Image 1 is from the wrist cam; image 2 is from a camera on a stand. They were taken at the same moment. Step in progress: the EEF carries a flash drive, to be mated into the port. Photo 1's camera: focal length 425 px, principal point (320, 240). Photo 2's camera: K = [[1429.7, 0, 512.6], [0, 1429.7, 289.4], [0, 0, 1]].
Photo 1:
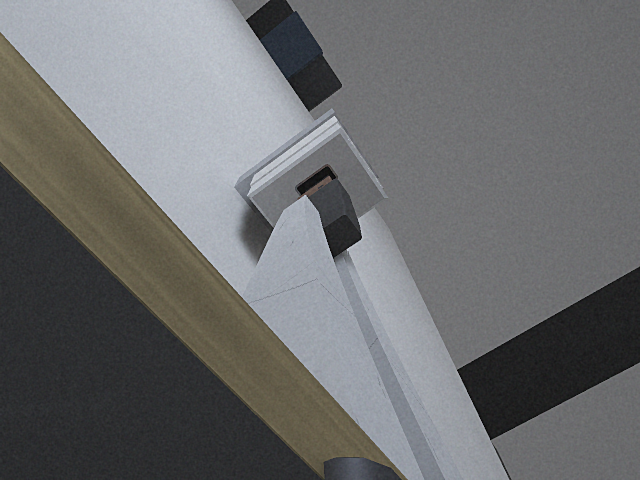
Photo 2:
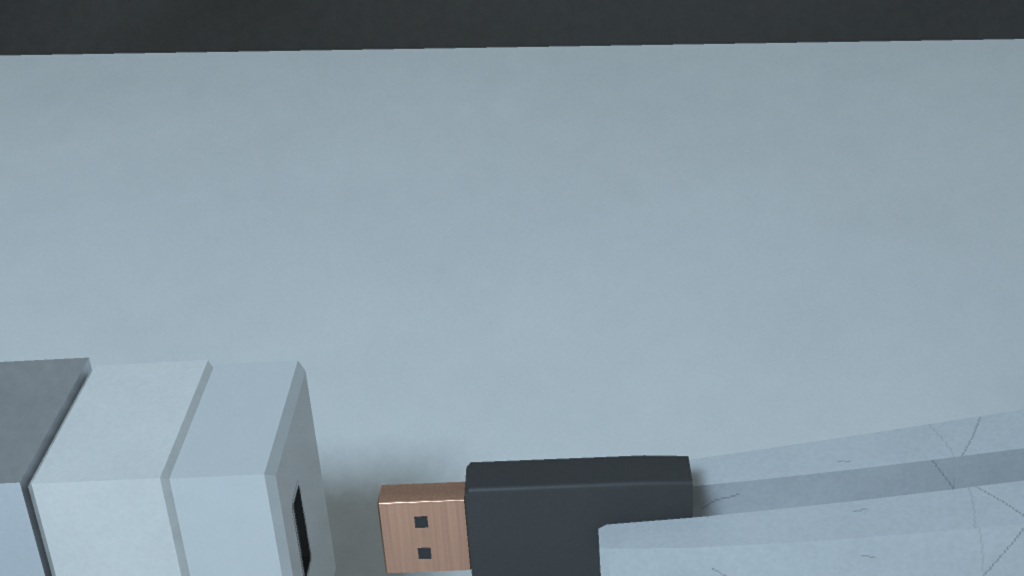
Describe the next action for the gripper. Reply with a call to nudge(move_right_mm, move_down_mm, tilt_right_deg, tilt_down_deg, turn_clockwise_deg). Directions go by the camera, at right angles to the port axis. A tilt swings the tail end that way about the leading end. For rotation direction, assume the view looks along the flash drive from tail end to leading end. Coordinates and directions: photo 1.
nudge(0.1, -0.2, 0, 0, 0)
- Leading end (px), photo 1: (317, 192)
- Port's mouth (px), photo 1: (316, 183)
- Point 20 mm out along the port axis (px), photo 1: (318, 200)
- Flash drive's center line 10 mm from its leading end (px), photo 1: (318, 202)
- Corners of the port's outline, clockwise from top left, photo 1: (296, 187), (327, 165), (336, 178), (305, 200)
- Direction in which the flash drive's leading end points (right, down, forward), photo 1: [-0.03, -0.38, 0.93]
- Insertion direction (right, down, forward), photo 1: [-0.04, -0.37, 0.93]
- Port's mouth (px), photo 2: (301, 532)
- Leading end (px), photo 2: (382, 529)
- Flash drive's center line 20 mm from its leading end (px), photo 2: (527, 523)
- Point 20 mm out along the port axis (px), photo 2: (446, 525)
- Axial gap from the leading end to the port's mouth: 11.2 mm
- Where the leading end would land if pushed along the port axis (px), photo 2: (302, 532)
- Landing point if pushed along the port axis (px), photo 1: (316, 183)
